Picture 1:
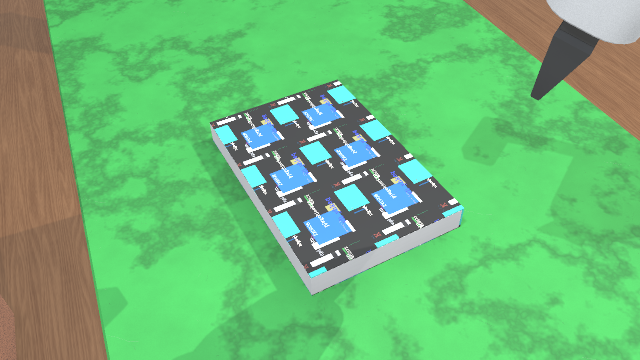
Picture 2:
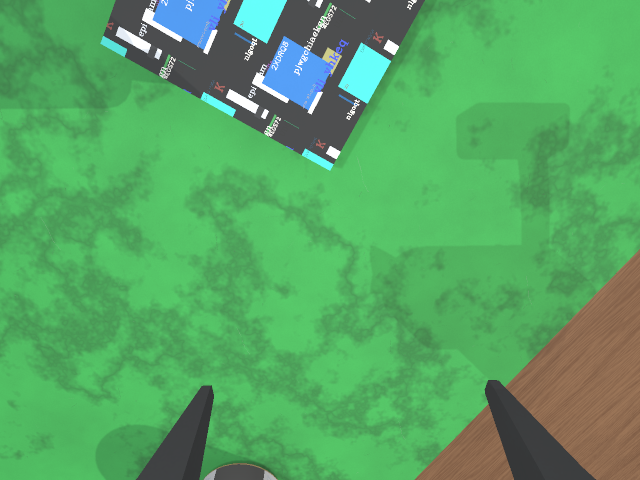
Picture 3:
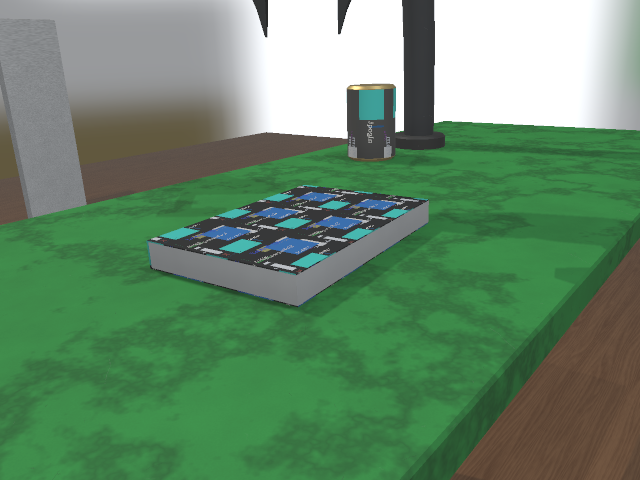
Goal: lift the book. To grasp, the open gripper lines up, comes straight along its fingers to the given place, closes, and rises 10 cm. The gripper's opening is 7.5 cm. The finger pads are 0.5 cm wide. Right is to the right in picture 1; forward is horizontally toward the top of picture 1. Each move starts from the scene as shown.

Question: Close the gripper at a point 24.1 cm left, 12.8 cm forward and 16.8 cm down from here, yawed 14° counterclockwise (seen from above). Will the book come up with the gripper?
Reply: No

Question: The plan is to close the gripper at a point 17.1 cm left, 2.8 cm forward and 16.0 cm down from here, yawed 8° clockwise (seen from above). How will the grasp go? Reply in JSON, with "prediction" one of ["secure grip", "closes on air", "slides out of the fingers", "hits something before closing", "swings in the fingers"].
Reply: {"prediction": "hits something before closing"}

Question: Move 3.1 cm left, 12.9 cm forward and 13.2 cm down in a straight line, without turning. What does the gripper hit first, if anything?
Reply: Nothing
